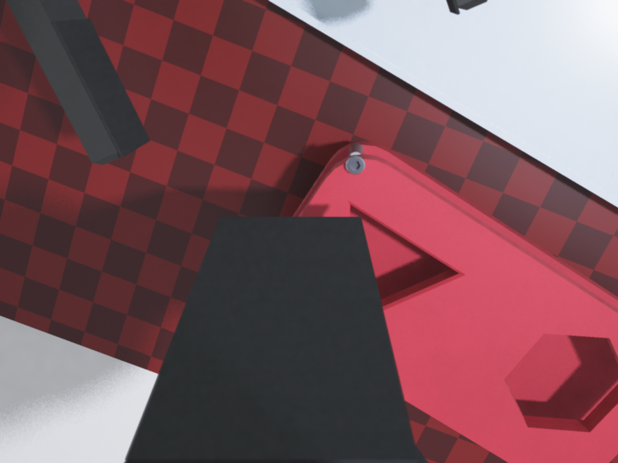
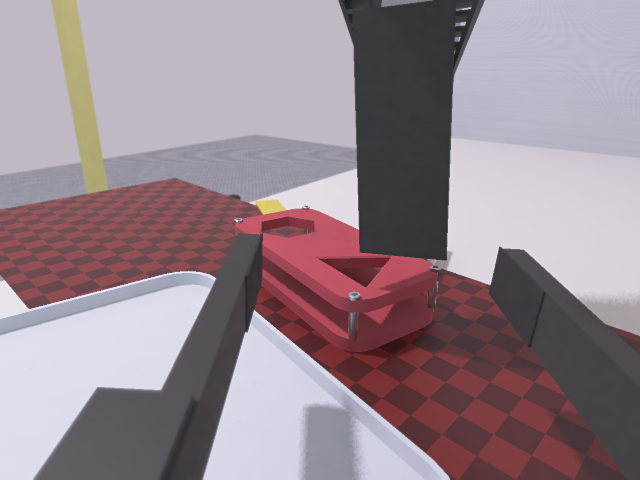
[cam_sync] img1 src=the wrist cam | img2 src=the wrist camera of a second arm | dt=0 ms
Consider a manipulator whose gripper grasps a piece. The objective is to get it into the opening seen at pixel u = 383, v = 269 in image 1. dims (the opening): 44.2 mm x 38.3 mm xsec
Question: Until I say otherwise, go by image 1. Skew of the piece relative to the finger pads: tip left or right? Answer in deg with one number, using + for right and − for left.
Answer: 0
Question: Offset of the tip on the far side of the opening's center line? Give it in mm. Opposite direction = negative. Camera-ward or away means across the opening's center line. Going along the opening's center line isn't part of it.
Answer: -10
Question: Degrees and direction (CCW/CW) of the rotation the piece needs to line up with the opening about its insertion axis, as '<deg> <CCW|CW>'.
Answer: 32 CW
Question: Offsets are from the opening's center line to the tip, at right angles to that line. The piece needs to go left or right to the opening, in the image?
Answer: Right
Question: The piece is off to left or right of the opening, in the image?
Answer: Left
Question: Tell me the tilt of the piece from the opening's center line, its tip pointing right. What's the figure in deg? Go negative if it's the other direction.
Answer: -5
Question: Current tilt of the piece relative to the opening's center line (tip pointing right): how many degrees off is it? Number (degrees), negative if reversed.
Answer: -5
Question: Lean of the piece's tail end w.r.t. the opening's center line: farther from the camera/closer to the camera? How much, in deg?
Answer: Farther, 1 deg
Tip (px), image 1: [290, 254]
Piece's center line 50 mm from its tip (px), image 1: [285, 333]
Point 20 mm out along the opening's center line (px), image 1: [385, 293]
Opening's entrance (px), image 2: [358, 265]
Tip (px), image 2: [407, 248]
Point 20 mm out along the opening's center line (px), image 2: [359, 232]
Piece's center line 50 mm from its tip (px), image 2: [407, 148]
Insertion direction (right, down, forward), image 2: [-0.01, 0.93, 0.37]
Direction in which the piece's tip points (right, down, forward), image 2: [0.06, 0.95, 0.32]
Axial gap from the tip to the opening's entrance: 21 mm
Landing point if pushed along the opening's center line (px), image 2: [403, 284]
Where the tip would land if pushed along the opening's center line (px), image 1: [297, 232]
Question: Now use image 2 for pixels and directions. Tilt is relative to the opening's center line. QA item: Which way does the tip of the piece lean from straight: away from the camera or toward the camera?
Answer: The tip leans 3° toward the camera.
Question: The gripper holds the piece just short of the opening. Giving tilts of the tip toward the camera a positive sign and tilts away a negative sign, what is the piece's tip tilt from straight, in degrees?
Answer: +3°
